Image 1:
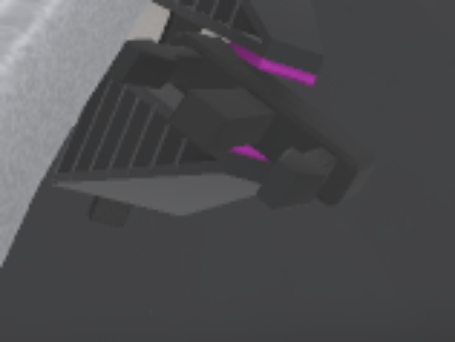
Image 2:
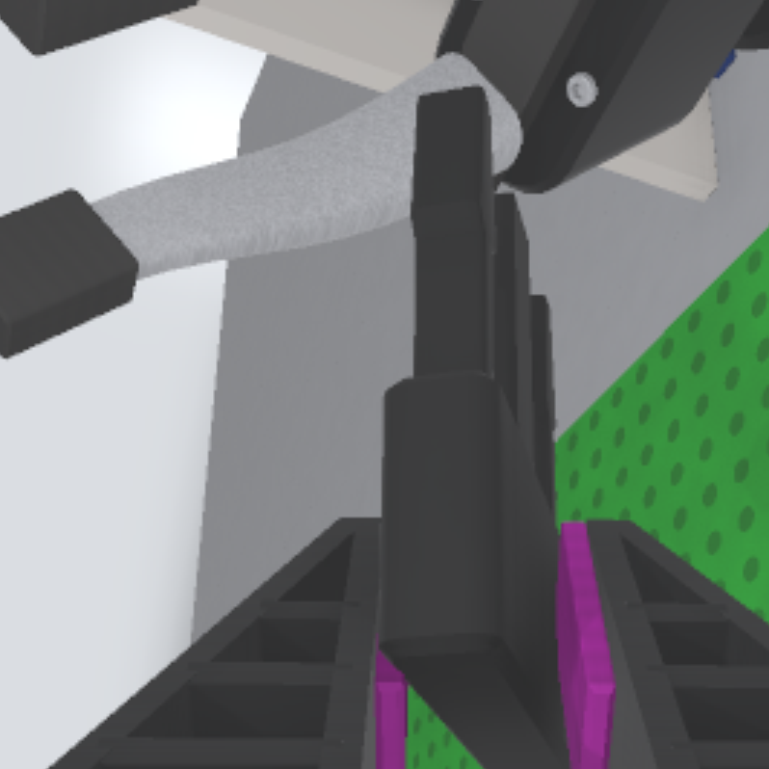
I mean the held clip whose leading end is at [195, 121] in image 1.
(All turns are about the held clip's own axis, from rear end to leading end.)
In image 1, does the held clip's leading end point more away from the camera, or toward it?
Toward
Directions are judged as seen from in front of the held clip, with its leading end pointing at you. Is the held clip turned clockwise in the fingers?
Yes
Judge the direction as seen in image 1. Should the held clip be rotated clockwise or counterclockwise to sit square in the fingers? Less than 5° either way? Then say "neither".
Counterclockwise
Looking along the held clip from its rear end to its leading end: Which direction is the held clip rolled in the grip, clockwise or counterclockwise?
Counterclockwise
